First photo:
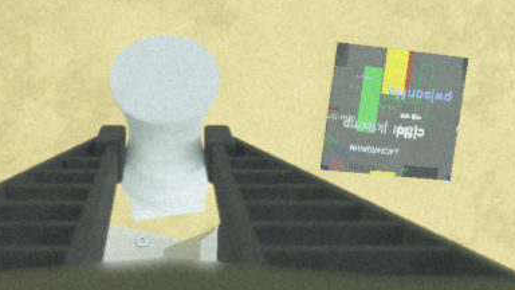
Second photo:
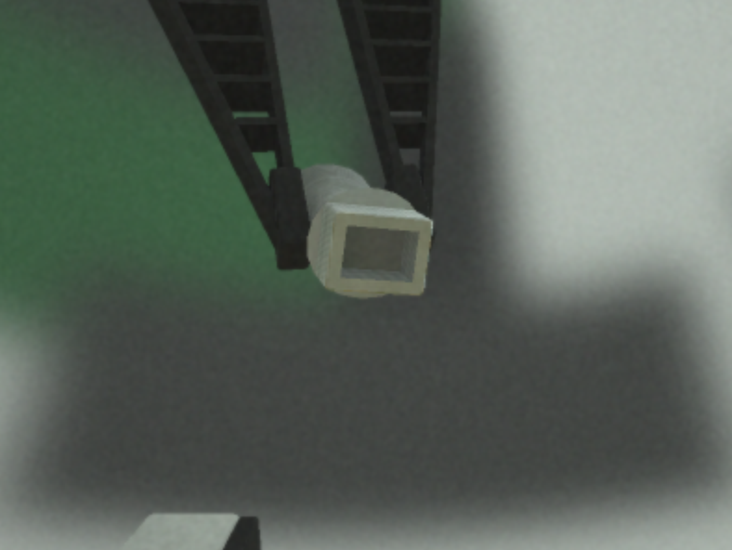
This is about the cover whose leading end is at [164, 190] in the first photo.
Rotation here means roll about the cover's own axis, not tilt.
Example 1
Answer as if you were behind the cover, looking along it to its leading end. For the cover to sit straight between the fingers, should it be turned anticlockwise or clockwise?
clockwise
